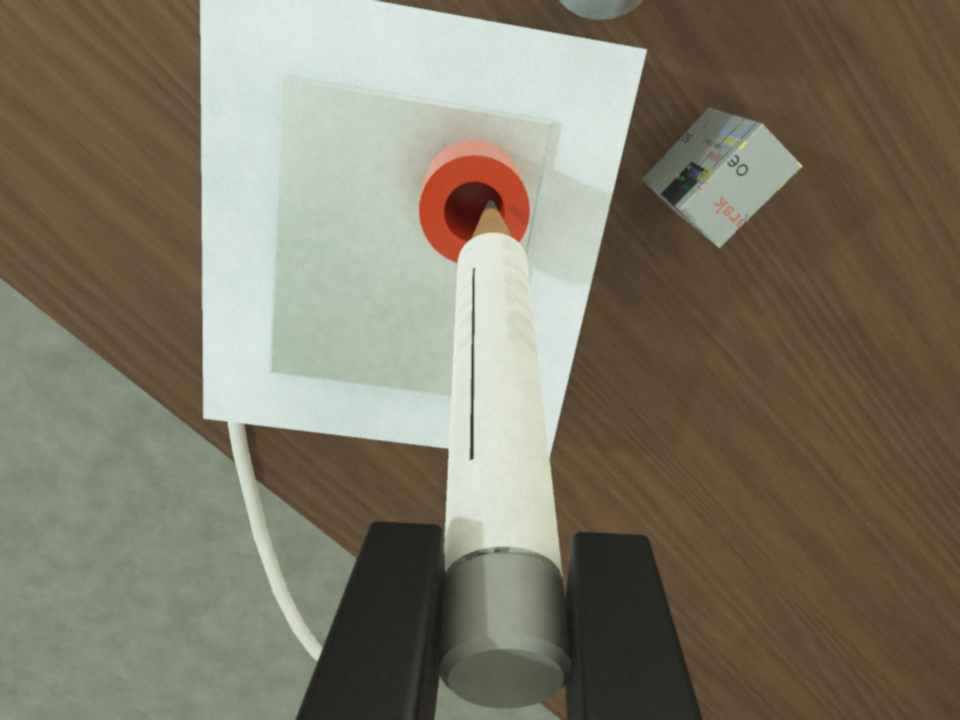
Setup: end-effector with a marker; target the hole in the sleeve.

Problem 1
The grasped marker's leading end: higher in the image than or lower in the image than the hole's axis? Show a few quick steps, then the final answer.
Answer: Leading end at (490, 203), hole at (474, 212)
Gap along the axis ≈ 4.4 mm
Pushed straight in, it lands at (489, 199)
Its miss has a component of 13.2 px up in the image
Scale that way ≈ 4.1 px/mm
Offset = 13.2 / 4.1 = 3.2 mm
Final answer: higher

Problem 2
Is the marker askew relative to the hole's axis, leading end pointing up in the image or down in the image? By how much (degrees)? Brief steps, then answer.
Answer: Leading end at (490, 203)
50 mm back along its center line: (494, 322)
If it were straight, that would be at (502, 267)
The difference has a component of 57.5 px down in the image
At about 5.38 px/mm, that's 57.5 / 5.38 = 10.7 mm
Its rear end leans asin(10.7 / 50) = 12° that way, so its leading end points up in the image
Final answer: up, 12 deg

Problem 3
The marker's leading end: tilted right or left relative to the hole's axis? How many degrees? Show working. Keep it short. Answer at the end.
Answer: Leading end at (490, 203)
50 mm back along its center line: (494, 322)
If it were straight, that would be at (502, 267)
The difference has a component of 6.7 px left
At about 5.69 px/mm, that's 6.7 / 5.69 = 1.2 mm
Its rear end leans asin(1.2 / 50) = 1° that way, so its leading end points right
Final answer: right, 1 deg
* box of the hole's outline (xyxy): [443, 181, 505, 242]
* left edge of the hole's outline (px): (443, 212)
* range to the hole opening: 17.4 cm
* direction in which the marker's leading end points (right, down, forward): [0.00, -0.61, 0.79]
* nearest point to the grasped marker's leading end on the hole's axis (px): (474, 216)
